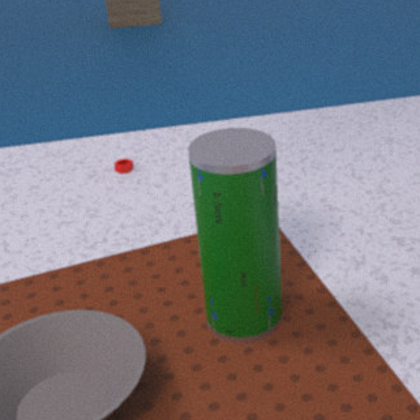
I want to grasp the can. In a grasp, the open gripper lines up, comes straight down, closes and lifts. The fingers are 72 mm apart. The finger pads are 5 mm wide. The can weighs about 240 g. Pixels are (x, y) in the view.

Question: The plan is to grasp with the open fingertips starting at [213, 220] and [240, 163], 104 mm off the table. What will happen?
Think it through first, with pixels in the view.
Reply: Way in: clear.
The fingers overlap it by 30 mm from their tips.
Width at the pads: 52 mm
Once gripped, the pads press on it about 5° from head-on.
Weight: about 240 g
Center of mass: [239, 237], 4 mm horizontally from the middle of where it's gripped
The pads can hold that.
Answer: It's held firmly, and lifts cleanly.
